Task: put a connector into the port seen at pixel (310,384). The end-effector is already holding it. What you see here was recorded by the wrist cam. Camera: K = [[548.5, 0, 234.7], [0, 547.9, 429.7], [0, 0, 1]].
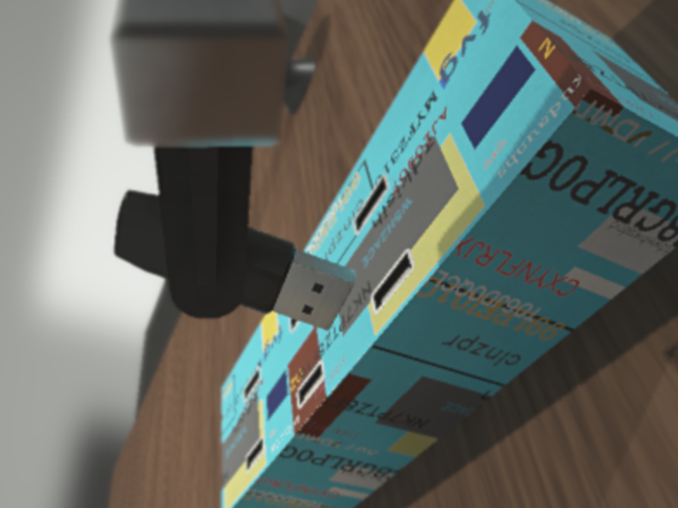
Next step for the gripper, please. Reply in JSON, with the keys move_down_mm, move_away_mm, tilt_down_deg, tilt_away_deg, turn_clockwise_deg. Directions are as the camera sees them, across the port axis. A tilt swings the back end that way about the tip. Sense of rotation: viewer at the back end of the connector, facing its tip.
{"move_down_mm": 19.0, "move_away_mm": 31.4, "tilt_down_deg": 3, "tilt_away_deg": -15, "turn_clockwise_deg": 0}
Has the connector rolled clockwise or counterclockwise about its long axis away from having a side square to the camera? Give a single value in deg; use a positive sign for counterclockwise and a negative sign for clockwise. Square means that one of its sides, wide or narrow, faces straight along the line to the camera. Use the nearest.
-35.2
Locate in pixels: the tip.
(342, 302)
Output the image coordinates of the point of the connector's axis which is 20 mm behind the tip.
(242, 266)
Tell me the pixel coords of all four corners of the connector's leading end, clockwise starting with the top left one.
(356, 269), (354, 284), (328, 332), (330, 317)
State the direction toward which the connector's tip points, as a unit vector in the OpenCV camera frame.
[0.95, 0.31, 0.08]
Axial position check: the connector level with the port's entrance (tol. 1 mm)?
No
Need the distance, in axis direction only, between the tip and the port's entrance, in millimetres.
13.3
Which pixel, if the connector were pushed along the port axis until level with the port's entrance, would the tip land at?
(400, 321)
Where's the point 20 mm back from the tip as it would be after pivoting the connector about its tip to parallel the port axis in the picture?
(244, 270)
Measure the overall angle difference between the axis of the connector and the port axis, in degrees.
15.1
